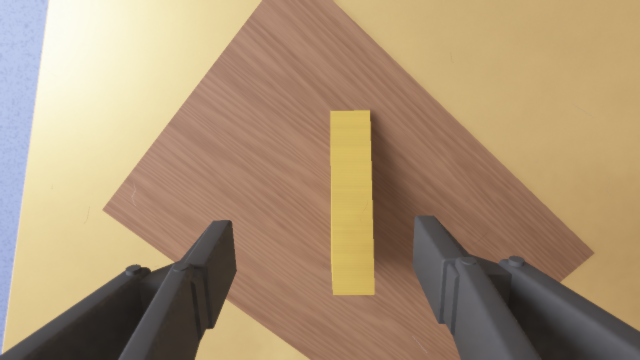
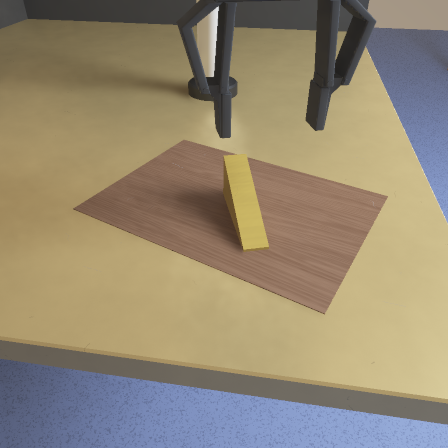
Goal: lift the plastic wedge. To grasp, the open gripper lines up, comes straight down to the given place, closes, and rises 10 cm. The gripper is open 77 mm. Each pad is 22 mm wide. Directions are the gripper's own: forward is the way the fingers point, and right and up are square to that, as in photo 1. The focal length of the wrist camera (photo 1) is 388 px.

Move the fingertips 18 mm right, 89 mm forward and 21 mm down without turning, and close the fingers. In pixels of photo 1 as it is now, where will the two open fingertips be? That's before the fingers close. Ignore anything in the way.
[292, 214] and [407, 211]

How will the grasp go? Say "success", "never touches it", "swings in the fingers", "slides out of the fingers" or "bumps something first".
success
